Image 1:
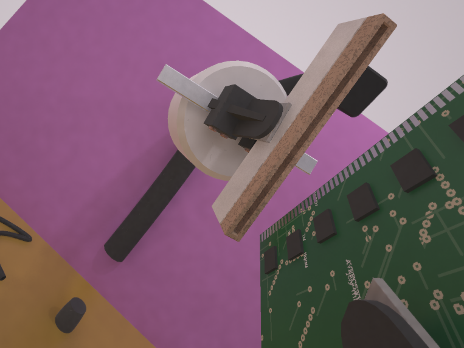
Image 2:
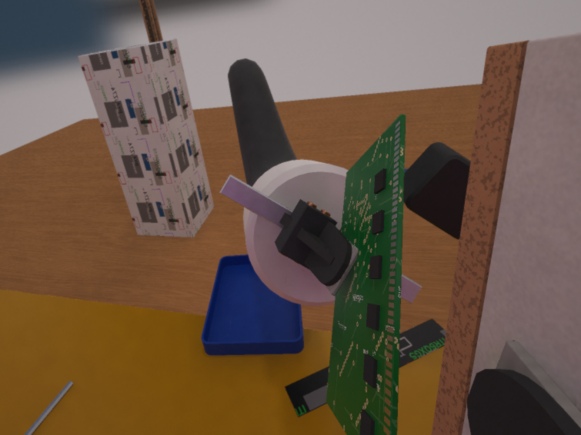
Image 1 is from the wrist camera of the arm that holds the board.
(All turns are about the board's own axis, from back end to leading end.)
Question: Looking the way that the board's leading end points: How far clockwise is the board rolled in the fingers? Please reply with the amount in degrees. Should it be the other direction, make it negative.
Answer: 17
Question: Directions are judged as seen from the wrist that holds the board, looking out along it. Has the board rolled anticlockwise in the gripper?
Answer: No
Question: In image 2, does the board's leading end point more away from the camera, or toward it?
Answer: Toward
